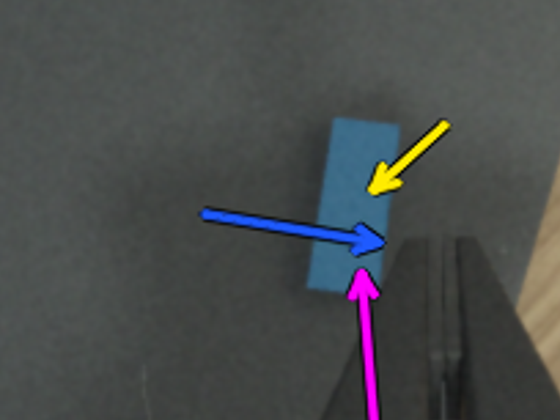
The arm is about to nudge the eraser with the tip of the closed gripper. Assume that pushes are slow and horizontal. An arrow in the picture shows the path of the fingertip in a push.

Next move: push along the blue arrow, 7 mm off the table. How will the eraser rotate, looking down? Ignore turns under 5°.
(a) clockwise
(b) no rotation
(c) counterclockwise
c
